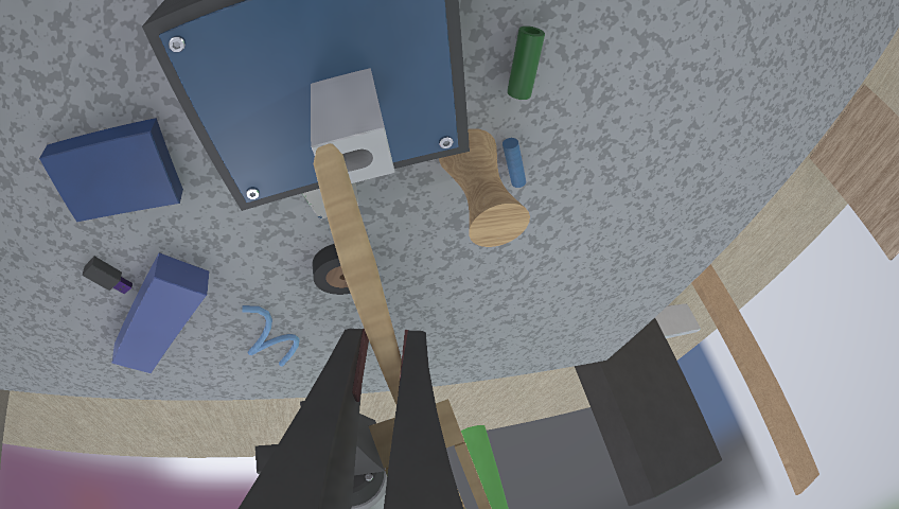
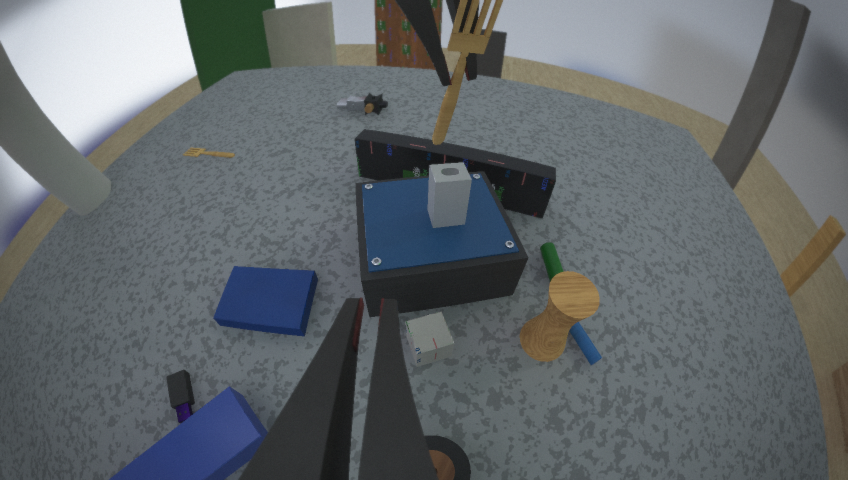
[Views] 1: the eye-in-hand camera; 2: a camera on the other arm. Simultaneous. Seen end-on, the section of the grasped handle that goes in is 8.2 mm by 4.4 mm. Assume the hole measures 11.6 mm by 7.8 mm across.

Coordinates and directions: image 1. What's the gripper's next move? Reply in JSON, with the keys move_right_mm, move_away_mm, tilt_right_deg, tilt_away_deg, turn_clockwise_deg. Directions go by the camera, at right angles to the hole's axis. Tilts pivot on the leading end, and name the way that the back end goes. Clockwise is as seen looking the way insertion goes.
{"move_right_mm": 8.2, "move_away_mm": 15.1, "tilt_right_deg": -8, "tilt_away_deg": -17, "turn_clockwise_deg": 2}
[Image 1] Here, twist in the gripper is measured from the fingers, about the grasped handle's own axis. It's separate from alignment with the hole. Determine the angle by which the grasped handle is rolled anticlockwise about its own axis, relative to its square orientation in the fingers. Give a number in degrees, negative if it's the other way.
0
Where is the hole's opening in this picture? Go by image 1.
[354, 160]
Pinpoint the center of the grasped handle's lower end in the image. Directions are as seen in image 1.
[325, 147]
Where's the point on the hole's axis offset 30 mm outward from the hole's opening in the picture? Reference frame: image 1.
[365, 232]
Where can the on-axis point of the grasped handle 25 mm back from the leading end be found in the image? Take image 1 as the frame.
[347, 229]
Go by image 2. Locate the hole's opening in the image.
[450, 171]
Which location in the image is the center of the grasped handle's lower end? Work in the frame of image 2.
[436, 143]
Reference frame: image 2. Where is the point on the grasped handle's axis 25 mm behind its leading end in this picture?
[445, 115]
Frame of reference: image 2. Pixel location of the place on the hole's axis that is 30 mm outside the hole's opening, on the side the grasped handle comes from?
[453, 129]
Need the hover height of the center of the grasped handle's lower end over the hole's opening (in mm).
11
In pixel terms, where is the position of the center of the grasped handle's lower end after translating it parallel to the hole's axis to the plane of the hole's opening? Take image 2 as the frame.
[436, 158]
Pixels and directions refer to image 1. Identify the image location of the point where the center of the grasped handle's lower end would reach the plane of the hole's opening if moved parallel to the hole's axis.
[323, 123]
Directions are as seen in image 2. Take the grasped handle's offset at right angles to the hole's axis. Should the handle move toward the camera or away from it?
toward
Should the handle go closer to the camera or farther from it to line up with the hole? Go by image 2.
Closer
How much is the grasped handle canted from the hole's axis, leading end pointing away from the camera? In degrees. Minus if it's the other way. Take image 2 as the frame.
16
